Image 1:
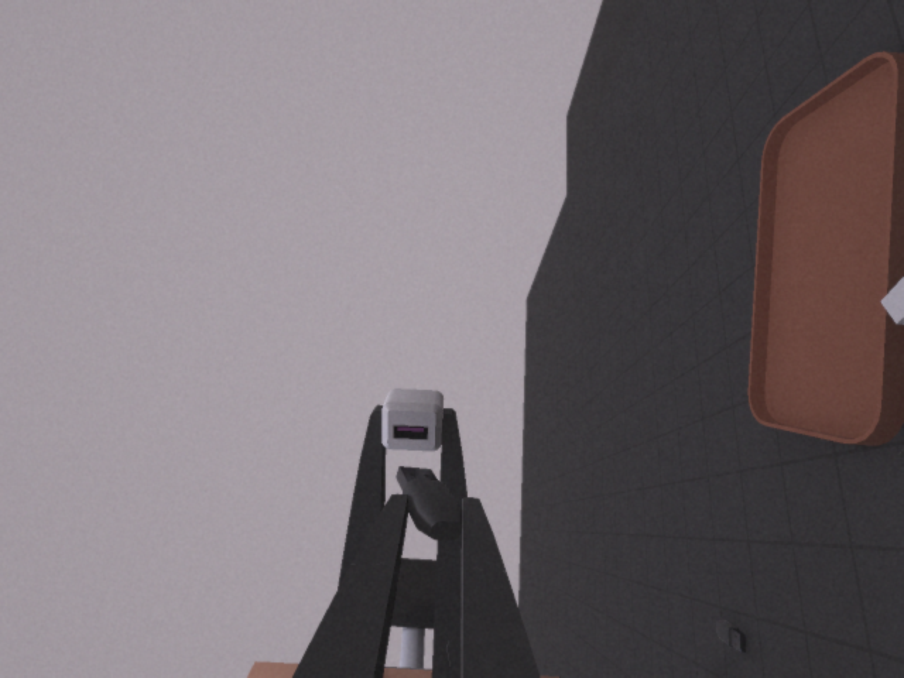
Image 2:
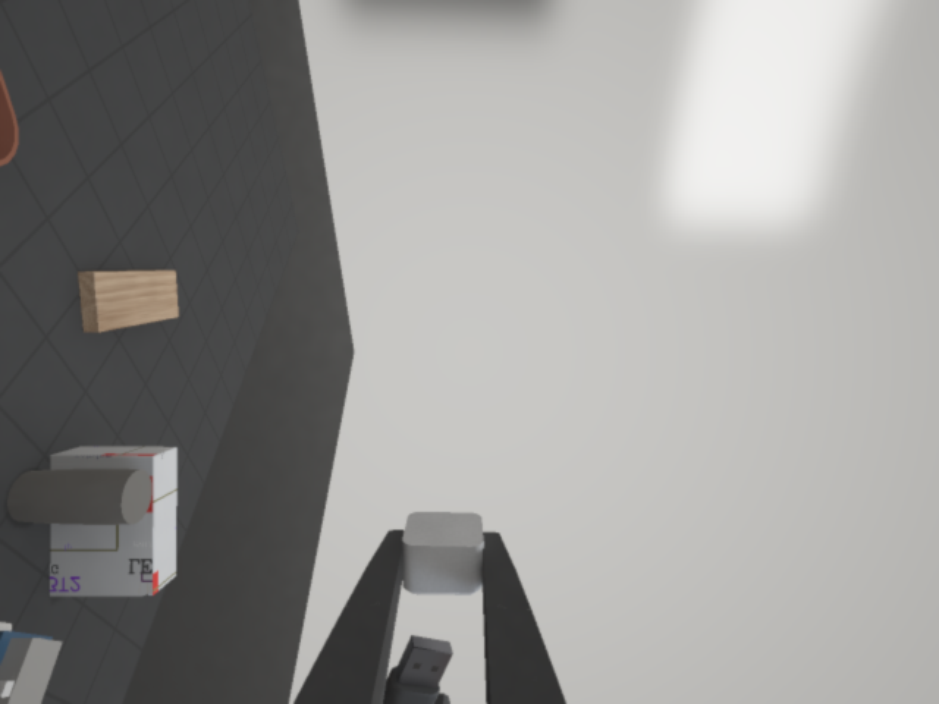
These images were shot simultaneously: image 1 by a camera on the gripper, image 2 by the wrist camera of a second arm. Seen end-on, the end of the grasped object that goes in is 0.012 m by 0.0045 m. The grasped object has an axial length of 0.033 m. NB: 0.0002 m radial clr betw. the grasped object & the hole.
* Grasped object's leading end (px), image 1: (413, 473)
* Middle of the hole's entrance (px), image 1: (410, 432)
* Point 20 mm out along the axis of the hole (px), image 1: (404, 459)
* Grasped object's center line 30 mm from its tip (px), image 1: (442, 524)
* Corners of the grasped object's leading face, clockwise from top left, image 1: (398, 465), (431, 468), (427, 480), (395, 477)
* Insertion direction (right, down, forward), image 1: [0.02, -0.26, 0.97]
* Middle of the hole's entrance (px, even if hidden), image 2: (443, 581)
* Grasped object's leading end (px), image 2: (432, 643)
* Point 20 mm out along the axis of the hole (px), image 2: (442, 643)
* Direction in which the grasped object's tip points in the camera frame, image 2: [0.39, -0.91, -0.16]
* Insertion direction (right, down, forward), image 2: [0.03, -0.98, -0.18]
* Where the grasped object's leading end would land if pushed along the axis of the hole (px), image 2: (433, 601)
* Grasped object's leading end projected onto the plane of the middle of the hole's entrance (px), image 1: (416, 455)
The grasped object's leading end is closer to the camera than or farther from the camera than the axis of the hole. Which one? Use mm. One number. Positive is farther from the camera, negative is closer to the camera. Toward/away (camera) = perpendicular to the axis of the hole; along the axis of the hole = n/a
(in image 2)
-8.7
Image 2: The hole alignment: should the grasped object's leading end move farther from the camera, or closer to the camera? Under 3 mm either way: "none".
Farther
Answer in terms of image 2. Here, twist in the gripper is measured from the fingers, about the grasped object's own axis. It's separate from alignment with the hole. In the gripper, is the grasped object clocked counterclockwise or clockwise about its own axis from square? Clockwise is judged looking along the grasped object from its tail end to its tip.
Clockwise
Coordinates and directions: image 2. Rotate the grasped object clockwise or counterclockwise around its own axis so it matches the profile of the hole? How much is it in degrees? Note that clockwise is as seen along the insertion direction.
Counterclockwise, 14.4 deg
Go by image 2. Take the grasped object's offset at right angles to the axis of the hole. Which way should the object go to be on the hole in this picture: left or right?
right
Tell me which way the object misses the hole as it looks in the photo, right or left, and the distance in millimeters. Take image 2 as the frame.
Left, 2.9 millimeters
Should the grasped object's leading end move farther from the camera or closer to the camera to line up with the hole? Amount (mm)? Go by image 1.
Closer, 8.2 mm
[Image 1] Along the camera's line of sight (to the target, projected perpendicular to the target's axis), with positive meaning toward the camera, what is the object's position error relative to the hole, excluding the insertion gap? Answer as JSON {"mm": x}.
{"mm": -8.2}
